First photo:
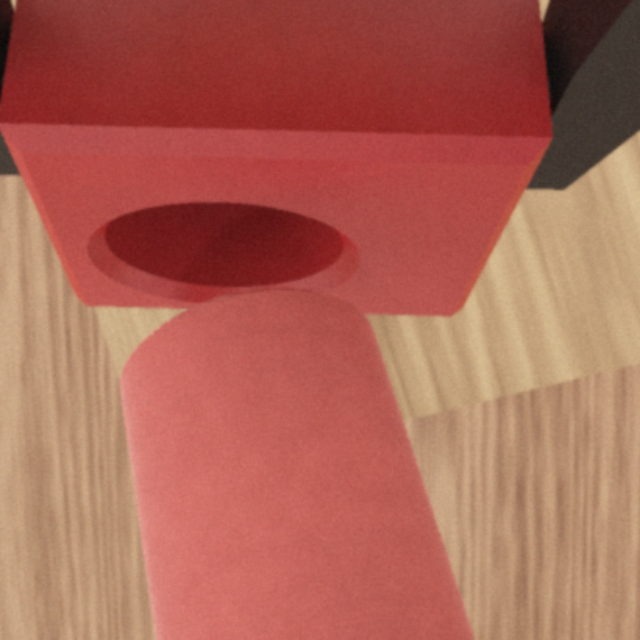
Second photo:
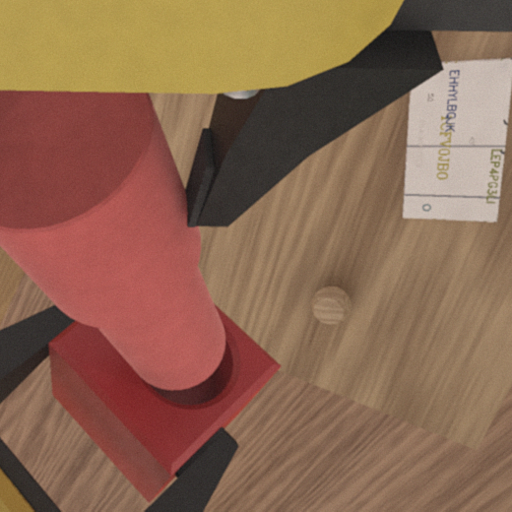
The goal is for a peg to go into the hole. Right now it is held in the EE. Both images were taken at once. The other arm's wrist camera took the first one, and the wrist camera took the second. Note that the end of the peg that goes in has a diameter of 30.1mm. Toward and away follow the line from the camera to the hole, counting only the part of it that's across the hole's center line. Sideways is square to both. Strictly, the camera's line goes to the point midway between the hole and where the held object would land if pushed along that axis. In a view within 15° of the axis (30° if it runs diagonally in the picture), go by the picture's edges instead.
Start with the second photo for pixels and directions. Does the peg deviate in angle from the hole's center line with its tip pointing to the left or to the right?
Right
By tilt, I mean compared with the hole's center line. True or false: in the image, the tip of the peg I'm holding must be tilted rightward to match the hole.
False
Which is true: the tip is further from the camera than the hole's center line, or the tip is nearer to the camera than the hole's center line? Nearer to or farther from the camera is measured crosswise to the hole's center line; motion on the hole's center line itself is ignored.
Nearer
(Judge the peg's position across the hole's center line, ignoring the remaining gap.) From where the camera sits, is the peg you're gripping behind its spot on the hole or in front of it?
In front
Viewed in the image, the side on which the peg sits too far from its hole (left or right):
Left
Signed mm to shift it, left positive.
-4.9 mm
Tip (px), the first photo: [247, 357]
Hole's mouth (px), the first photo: [223, 259]
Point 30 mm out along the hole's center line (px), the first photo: [212, 502]
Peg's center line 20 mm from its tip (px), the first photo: [284, 517]
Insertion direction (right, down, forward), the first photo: [0.03, -0.91, 0.41]
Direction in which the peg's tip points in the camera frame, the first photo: [-0.20, -0.76, 0.62]
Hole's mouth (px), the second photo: [187, 356]
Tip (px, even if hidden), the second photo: [176, 342]
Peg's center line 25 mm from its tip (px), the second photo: [157, 312]
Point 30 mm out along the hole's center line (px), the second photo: [203, 322]
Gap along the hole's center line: 14.1 mm
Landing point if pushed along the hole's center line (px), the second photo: [169, 357]
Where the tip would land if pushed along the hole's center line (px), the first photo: [251, 246]
